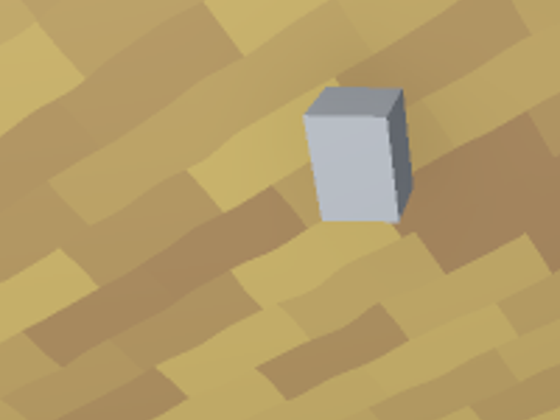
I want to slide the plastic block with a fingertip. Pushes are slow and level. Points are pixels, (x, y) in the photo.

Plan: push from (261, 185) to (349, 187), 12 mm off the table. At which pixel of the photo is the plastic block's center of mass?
(362, 154)

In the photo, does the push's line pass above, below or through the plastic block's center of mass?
Below it

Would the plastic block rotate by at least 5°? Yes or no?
Yes
